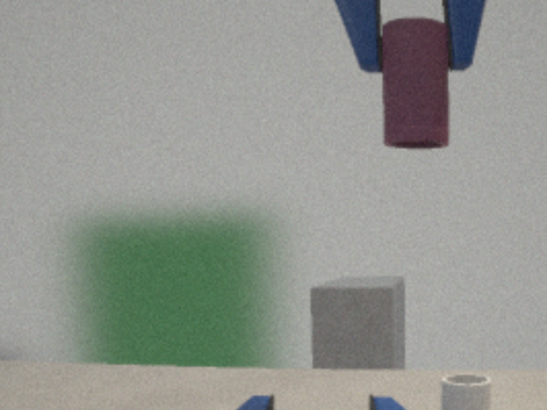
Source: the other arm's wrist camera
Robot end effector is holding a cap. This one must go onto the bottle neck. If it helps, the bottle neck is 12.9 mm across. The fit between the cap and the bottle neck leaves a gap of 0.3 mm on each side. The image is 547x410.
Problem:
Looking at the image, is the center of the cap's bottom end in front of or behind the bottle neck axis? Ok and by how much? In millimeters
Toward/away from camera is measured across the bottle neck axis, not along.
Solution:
Unclear from this view: somewhere between 1.0 mm in front and 10.0 mm behind. A closer look or another angle would help.
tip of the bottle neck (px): (466, 379)
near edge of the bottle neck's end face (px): (467, 384)
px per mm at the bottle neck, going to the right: 4.0
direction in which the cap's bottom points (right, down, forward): [-0.01, 0.99, 0.13]
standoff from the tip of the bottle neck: 58.8 mm
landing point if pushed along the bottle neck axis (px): (420, 375)
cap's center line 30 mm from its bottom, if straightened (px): (410, 33)
